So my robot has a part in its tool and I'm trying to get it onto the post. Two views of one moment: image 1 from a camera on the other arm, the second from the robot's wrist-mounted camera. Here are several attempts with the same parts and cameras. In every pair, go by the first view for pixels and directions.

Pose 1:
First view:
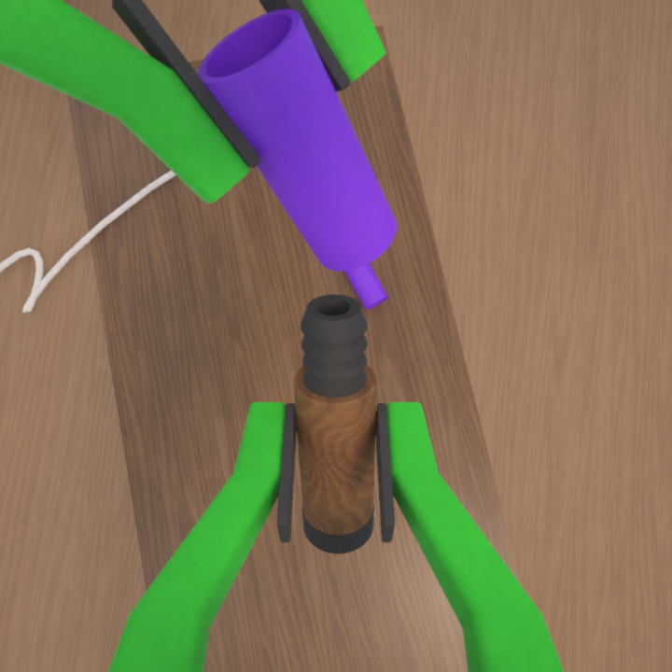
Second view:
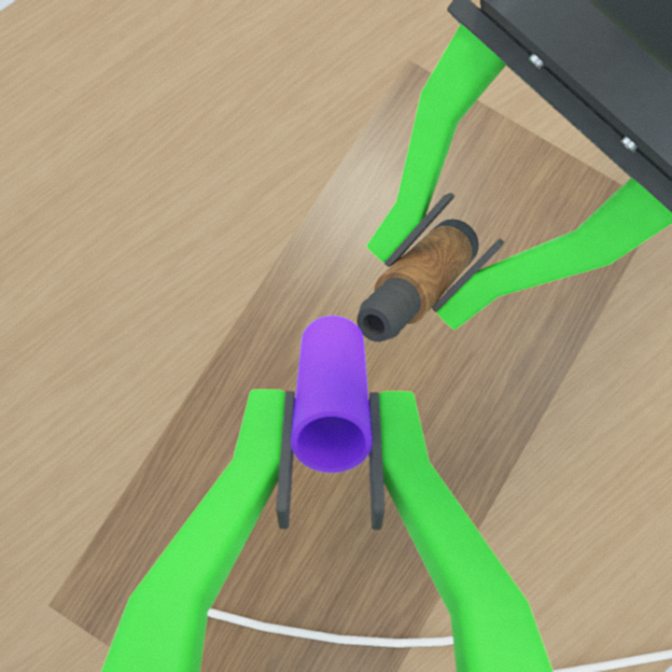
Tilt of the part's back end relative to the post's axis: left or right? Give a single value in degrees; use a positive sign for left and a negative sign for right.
+23

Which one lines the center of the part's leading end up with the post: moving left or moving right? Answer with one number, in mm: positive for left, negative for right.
+5

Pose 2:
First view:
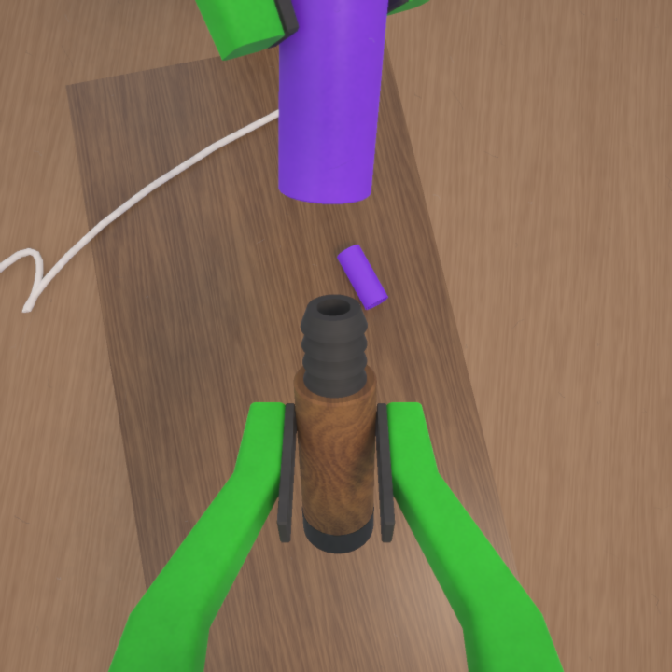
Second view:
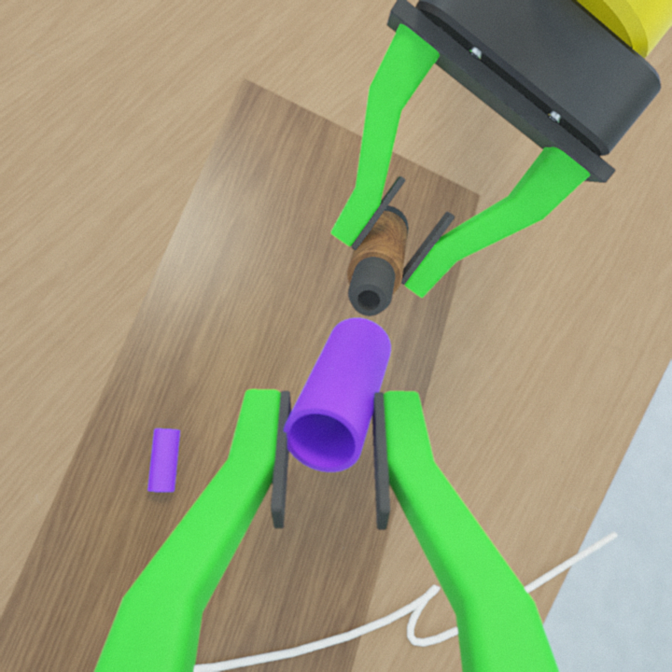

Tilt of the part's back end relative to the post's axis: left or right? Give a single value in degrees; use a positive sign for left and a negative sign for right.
-4

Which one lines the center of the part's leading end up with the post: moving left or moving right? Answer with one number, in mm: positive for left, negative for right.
-1

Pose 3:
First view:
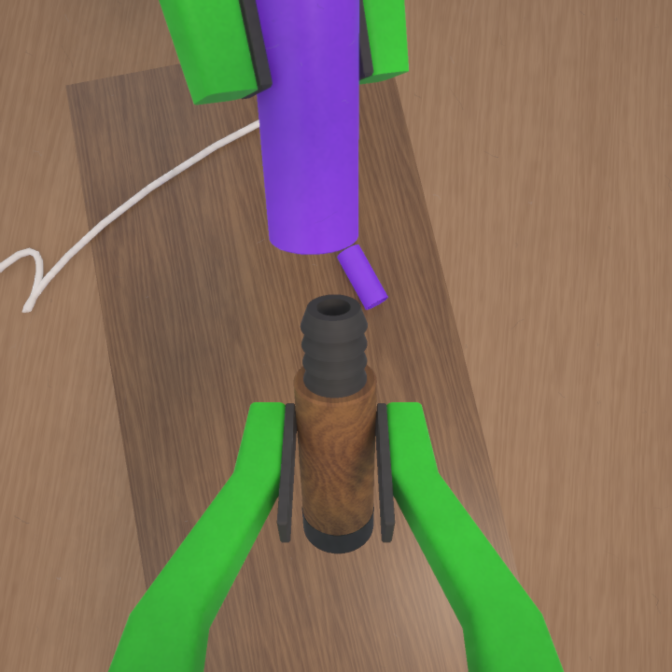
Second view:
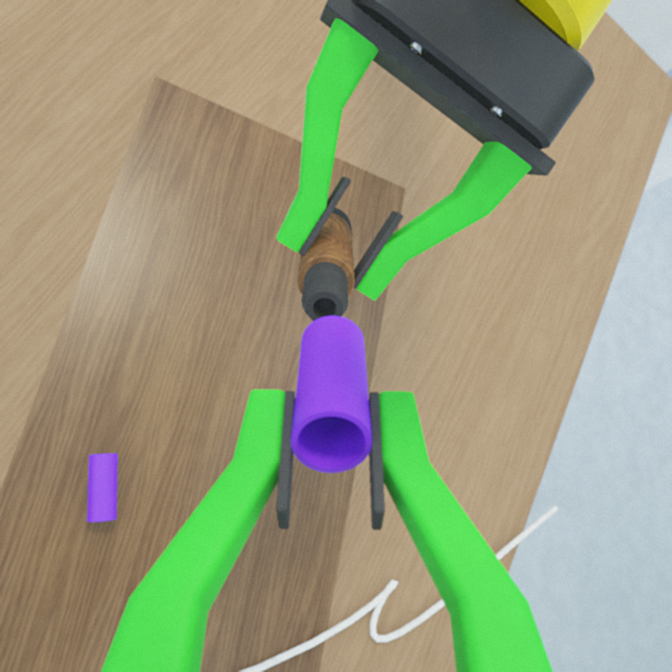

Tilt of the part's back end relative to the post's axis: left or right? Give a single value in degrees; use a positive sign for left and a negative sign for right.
0

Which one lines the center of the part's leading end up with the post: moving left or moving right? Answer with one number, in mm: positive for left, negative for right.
-4

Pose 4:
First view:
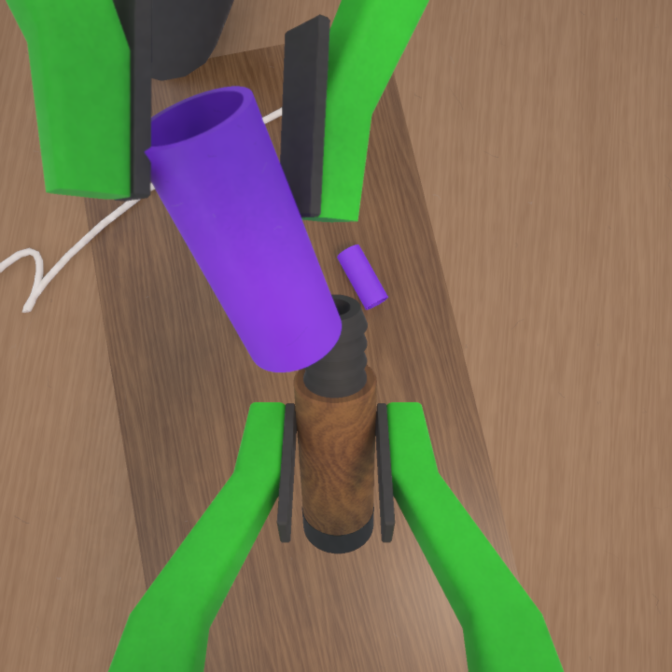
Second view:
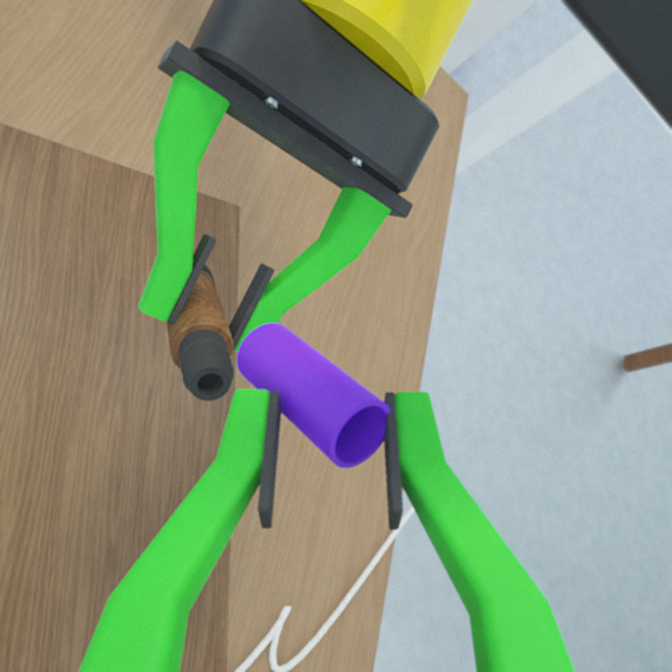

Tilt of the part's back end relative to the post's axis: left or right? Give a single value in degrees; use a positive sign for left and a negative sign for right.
+16

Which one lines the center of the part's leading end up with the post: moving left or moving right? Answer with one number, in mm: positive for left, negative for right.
-8

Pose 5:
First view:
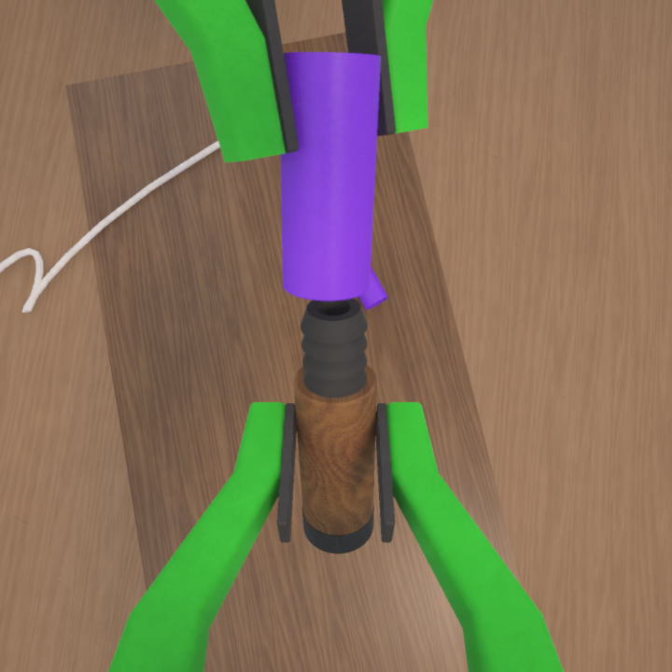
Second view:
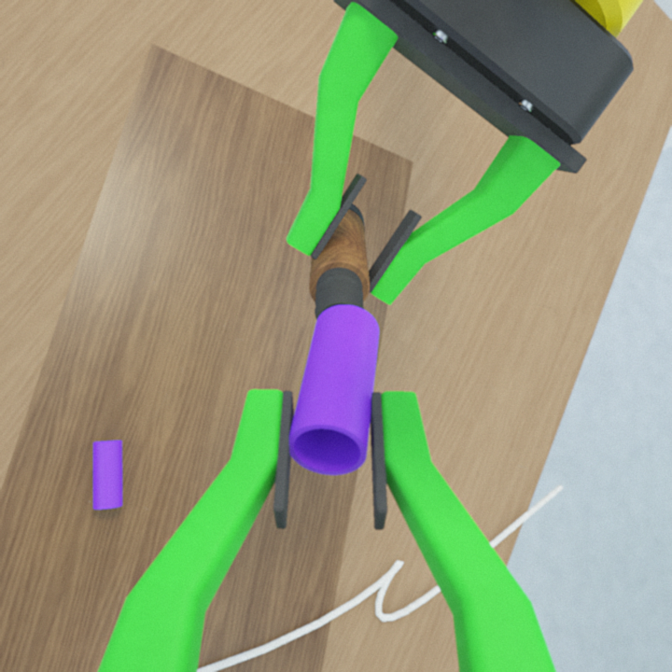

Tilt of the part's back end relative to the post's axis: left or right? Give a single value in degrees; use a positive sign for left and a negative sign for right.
-2

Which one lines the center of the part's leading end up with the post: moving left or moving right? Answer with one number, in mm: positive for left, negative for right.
-2

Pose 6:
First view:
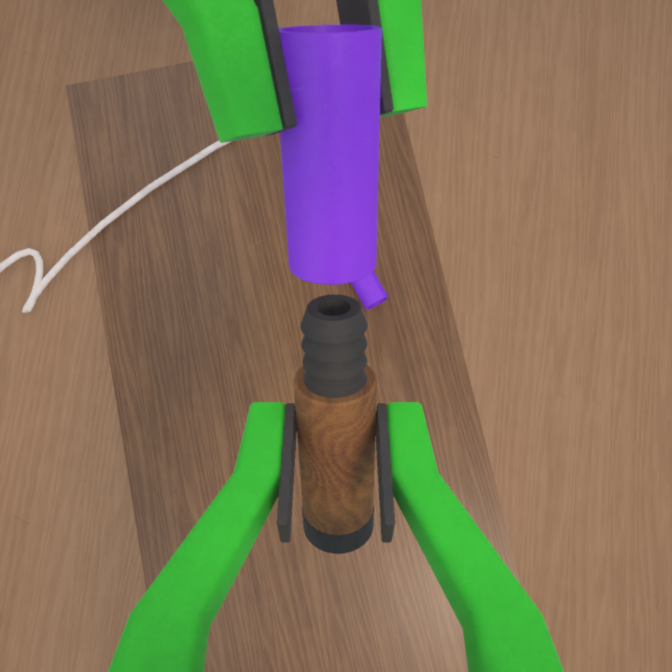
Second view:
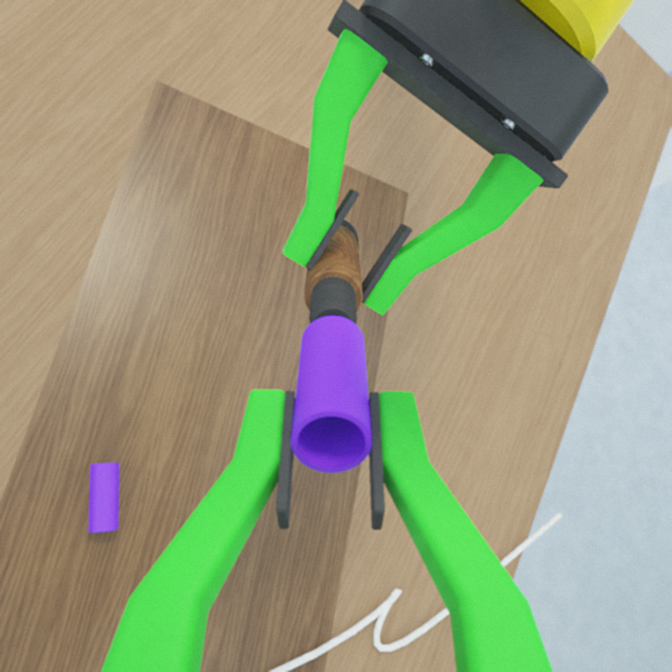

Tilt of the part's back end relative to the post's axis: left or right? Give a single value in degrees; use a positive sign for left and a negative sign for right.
0

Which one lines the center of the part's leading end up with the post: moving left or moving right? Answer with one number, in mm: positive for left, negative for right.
0
